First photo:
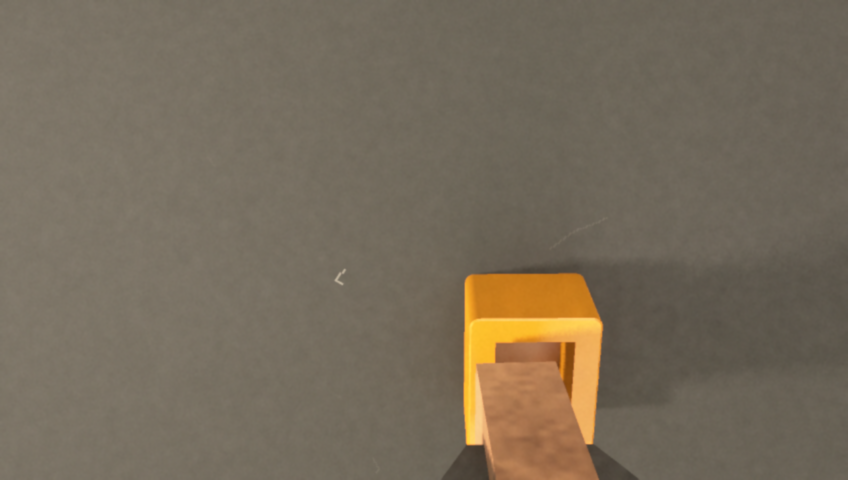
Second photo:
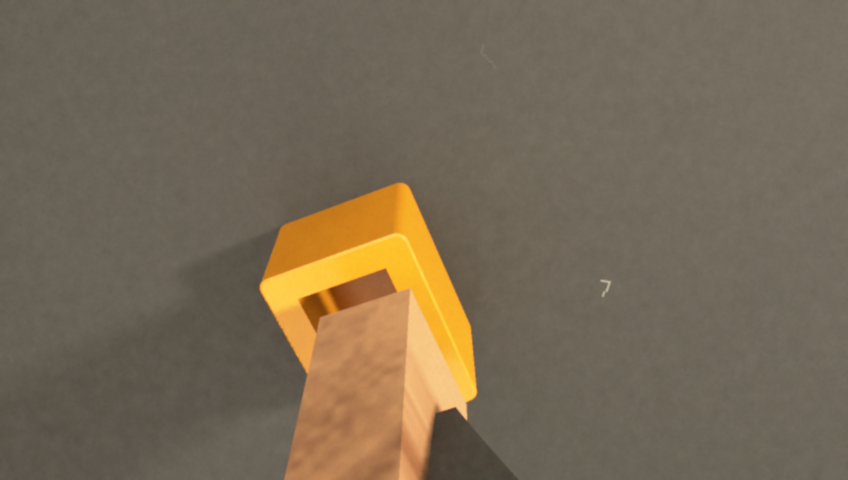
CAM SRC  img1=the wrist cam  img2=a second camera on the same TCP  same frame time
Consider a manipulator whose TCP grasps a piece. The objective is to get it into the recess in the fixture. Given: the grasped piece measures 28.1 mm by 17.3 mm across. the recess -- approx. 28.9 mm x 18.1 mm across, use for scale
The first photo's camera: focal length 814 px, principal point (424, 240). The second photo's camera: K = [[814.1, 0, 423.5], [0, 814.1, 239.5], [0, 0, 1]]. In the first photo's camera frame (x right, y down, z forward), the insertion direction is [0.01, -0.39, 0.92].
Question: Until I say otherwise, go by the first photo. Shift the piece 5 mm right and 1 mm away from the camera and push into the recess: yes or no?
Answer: No. Swing the piece's rear end 2° left, pivoting on its tip. Then make that move, and slide it straight in.
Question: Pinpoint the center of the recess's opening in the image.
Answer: (532, 396)
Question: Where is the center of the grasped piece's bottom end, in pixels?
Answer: (513, 417)
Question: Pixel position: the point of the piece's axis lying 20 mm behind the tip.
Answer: (526, 472)
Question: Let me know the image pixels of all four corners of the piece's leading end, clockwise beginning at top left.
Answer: (475, 362), (555, 360), (549, 469), (474, 471)
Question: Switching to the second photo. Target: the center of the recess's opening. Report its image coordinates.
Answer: (371, 343)
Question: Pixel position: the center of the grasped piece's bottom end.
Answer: (395, 360)
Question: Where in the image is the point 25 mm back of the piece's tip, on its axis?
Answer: (388, 460)
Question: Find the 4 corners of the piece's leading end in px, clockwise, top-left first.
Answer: (320, 316), (410, 286), (466, 402), (382, 427)
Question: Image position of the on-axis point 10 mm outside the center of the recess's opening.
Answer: (368, 374)
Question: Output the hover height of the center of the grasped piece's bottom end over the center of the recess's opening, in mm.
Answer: 8 mm
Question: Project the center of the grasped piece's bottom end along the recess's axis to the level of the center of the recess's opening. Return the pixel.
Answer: (396, 335)
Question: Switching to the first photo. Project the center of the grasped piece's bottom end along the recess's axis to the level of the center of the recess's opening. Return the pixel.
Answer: (510, 396)
